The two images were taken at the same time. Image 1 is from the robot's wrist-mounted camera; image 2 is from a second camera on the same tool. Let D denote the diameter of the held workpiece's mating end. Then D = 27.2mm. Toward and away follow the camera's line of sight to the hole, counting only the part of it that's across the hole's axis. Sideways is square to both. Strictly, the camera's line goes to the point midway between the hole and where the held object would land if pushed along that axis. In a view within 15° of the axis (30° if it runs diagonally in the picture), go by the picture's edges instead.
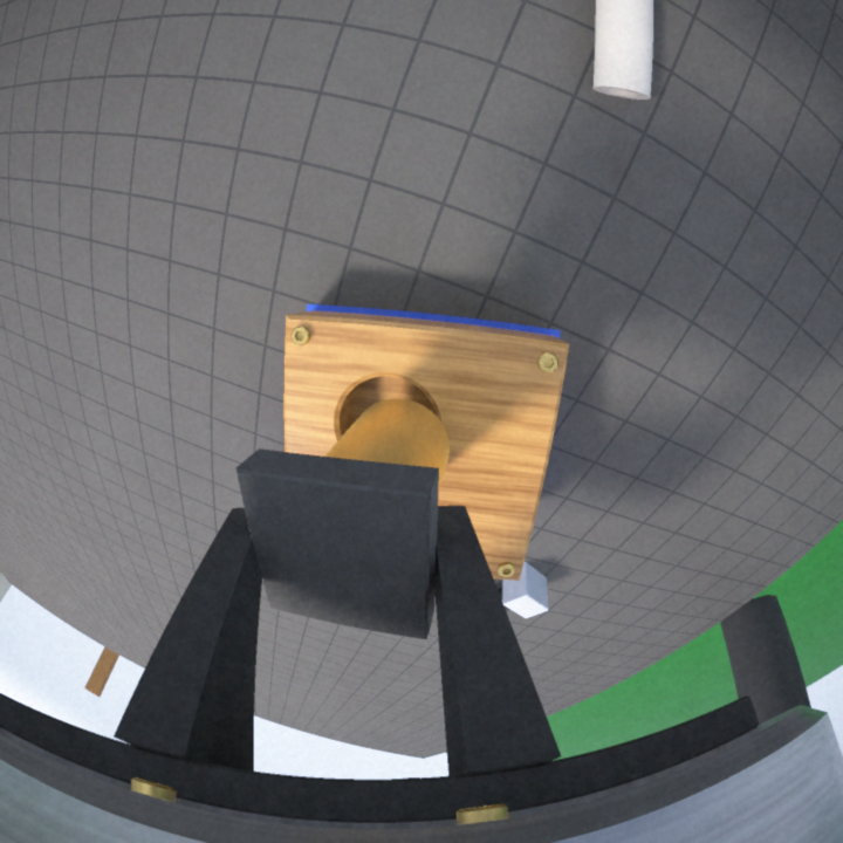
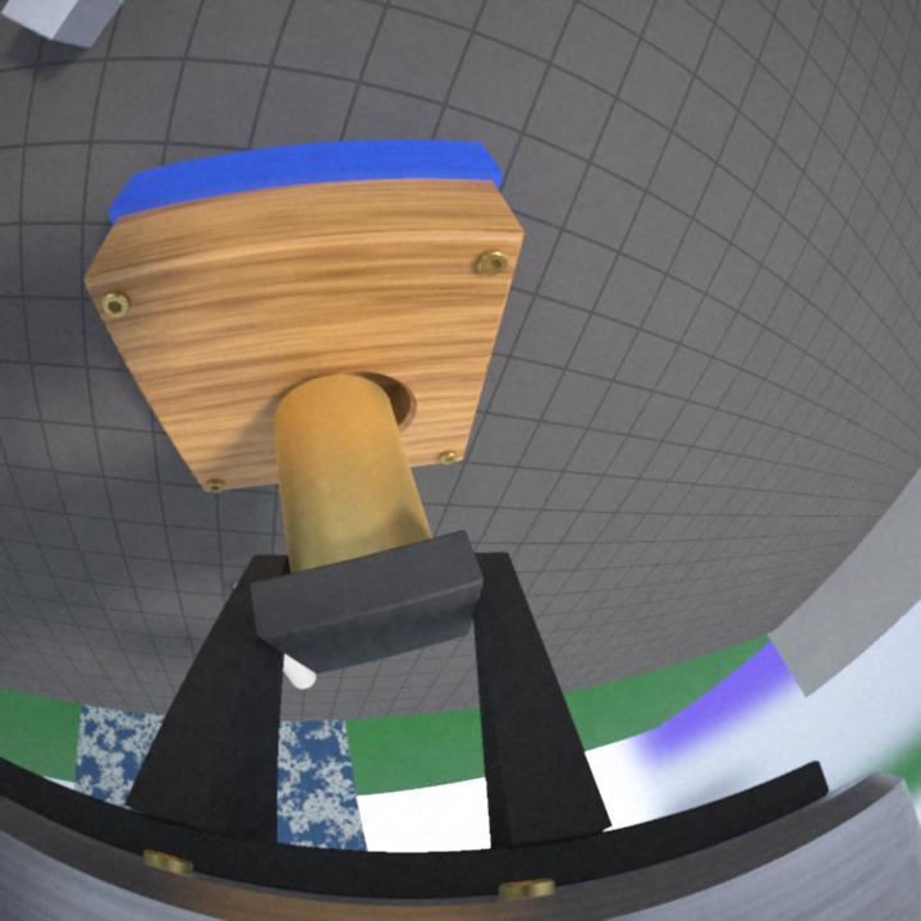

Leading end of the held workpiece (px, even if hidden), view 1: (401, 443)
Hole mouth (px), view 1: (386, 426)
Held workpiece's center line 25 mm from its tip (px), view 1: (376, 488)
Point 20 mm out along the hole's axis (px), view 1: (371, 453)
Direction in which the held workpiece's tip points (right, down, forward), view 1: [0.19, -0.36, 0.91]
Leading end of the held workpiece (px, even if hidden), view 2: (331, 414)
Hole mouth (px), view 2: (352, 415)
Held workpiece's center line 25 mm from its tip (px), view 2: (350, 507)
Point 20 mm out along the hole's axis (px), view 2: (362, 490)
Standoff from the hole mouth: 1.6 mm
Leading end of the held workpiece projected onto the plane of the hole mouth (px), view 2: (331, 408)
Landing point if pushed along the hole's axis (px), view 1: (402, 441)

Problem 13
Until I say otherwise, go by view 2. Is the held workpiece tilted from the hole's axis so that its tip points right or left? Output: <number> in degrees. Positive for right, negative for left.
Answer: -5

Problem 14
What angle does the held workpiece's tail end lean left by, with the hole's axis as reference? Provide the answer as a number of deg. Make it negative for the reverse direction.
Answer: -5

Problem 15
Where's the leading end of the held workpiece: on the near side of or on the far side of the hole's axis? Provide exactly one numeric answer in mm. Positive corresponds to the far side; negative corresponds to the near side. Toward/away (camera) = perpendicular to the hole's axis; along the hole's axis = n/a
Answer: -3.6

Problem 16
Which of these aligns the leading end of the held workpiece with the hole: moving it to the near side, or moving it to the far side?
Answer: Far side

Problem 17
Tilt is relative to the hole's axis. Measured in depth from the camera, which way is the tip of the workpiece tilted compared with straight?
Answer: Away from the camera
